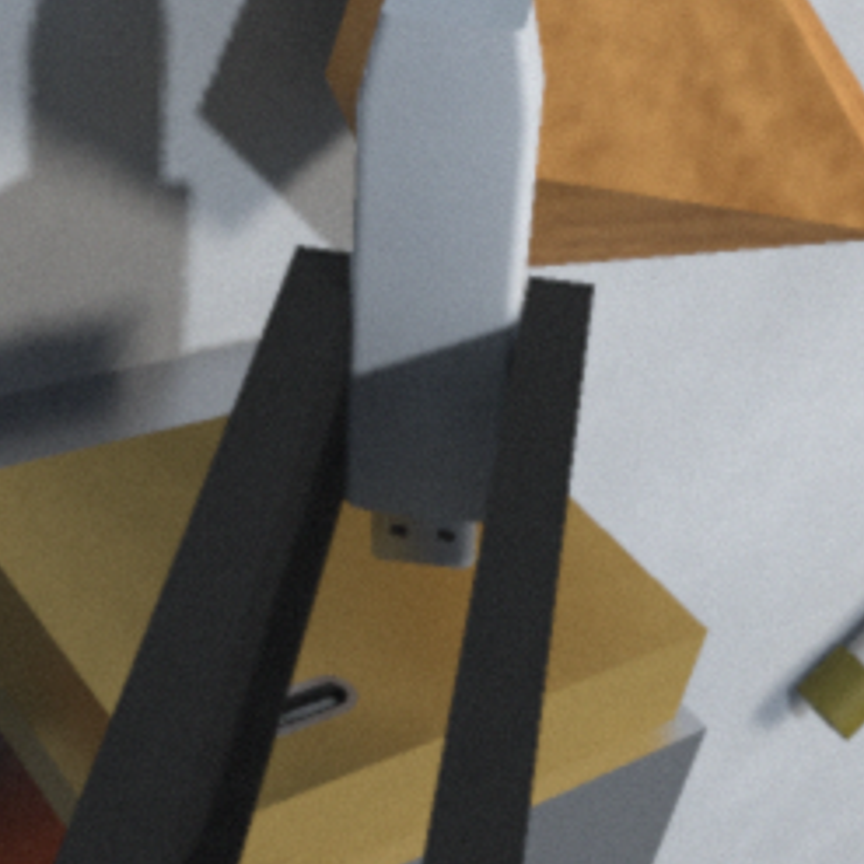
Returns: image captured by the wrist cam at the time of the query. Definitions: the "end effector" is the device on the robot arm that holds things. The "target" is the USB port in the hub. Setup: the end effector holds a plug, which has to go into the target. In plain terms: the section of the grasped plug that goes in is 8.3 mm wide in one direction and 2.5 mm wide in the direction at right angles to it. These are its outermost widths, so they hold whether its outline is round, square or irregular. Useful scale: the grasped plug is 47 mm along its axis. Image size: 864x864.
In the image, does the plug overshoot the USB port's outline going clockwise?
Yes.
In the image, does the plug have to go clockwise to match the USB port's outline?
No.
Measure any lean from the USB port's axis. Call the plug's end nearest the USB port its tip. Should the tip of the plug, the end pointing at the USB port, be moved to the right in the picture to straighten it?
No
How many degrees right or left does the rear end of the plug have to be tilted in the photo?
9° right.
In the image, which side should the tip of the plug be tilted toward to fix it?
Left
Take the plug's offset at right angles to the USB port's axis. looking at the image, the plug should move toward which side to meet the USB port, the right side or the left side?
the left side
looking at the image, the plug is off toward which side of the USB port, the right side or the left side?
the right side
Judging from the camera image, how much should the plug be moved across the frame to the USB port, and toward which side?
6 mm toward the left
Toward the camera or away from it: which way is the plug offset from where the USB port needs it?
Away
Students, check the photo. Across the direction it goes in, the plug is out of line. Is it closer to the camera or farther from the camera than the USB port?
Farther
